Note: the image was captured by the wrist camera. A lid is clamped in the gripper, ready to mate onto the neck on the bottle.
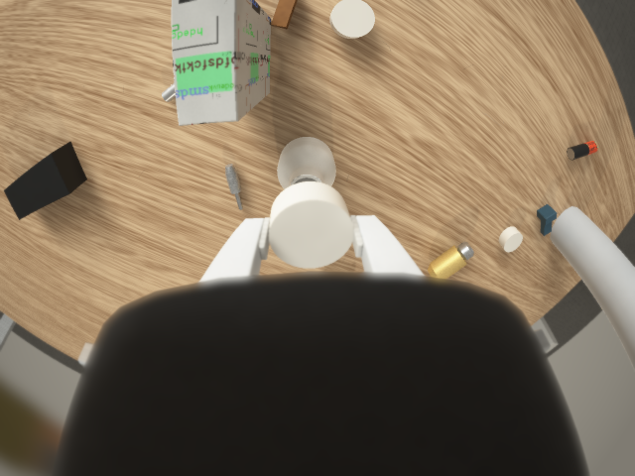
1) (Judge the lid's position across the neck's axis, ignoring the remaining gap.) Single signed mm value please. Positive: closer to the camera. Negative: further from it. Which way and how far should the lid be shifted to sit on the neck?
-25.0

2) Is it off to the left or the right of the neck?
right
